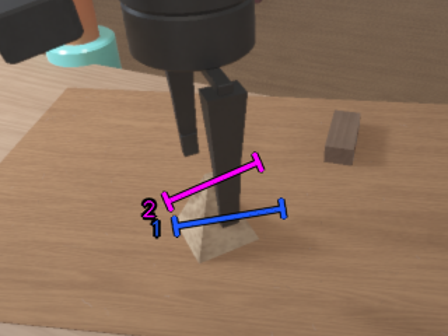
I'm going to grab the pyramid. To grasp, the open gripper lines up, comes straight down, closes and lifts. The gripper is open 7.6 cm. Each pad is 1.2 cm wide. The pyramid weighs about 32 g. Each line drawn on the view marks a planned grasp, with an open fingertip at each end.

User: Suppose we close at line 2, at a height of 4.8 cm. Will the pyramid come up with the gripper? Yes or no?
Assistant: Yes
